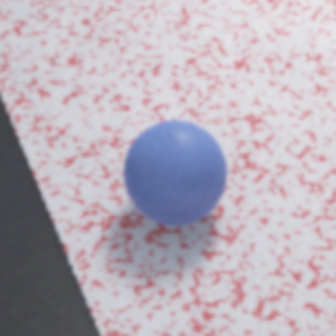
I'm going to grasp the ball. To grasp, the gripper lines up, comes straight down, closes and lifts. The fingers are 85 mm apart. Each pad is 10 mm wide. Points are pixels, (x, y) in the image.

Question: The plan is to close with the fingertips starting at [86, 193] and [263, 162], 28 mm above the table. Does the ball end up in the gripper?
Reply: Yes.
